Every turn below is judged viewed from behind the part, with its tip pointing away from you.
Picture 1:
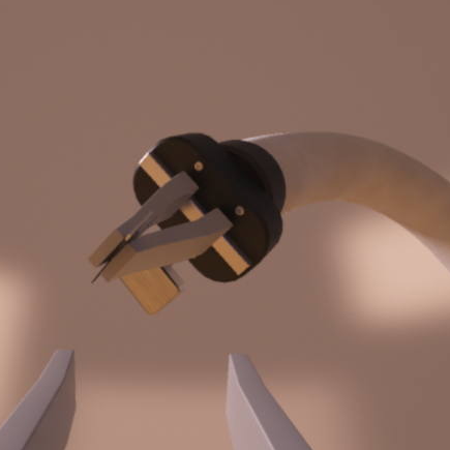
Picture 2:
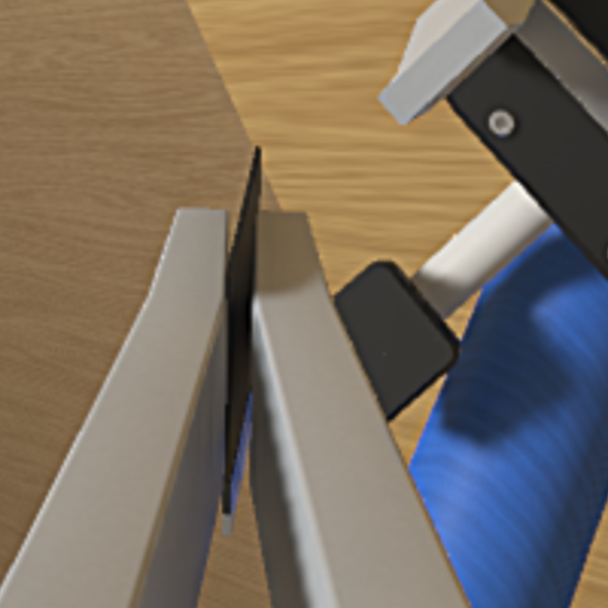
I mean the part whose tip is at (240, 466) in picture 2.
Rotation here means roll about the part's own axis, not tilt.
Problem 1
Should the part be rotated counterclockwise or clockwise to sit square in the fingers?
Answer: Counterclockwise
